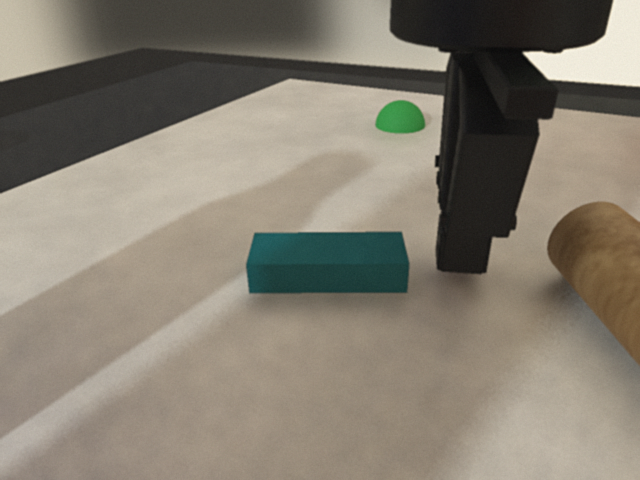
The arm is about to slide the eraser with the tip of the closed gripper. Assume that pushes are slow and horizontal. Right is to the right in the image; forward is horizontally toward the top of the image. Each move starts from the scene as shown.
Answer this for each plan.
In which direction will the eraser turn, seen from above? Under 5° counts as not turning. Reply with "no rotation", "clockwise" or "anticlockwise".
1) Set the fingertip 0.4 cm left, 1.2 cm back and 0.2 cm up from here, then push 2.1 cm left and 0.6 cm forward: no rotation
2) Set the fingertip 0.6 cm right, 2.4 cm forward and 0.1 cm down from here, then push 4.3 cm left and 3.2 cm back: clockwise
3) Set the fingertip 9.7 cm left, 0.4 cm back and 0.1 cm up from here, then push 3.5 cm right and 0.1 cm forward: no rotation
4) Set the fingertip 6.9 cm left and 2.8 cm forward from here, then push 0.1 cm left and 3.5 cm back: anticlockwise
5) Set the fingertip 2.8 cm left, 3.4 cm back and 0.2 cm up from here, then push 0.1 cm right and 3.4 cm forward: anticlockwise
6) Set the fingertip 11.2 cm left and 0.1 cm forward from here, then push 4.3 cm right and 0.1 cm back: no rotation
